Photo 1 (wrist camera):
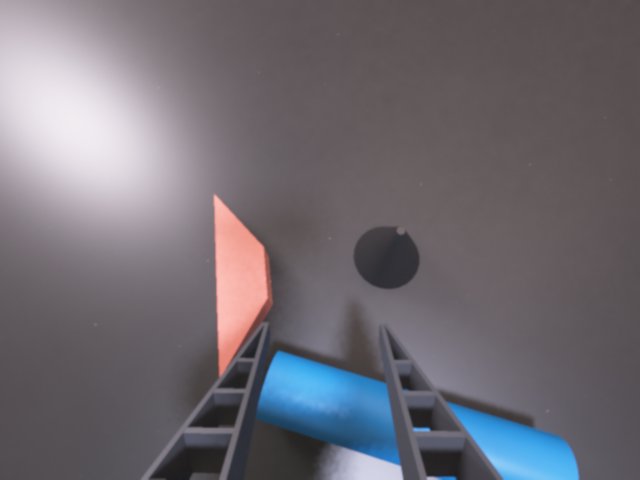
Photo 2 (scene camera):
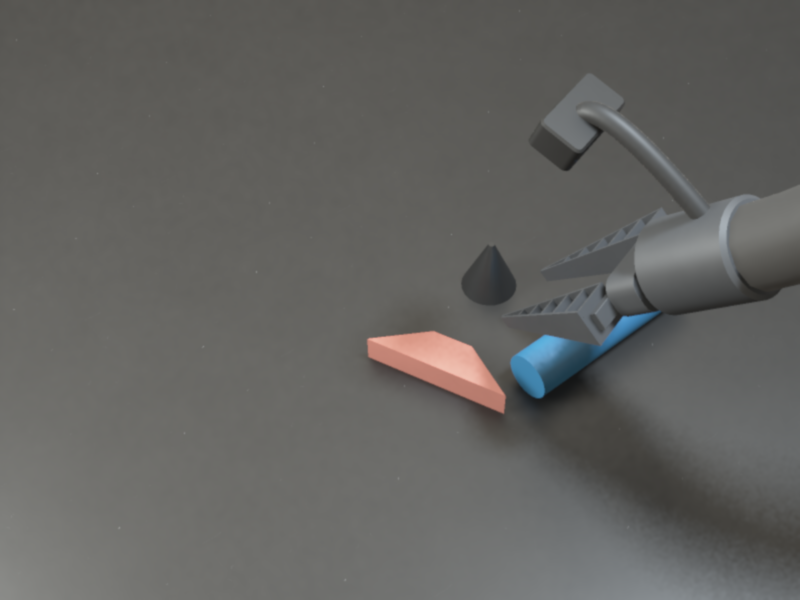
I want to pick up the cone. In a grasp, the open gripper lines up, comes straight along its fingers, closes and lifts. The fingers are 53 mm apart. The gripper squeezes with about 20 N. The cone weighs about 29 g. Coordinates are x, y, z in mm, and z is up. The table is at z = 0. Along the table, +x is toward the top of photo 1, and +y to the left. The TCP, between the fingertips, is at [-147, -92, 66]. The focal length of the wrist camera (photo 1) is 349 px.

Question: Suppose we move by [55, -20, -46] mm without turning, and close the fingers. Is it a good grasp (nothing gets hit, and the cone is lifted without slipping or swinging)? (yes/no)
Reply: no

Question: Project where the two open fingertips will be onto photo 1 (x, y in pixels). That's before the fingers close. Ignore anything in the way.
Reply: [314, 251] and [394, 252]
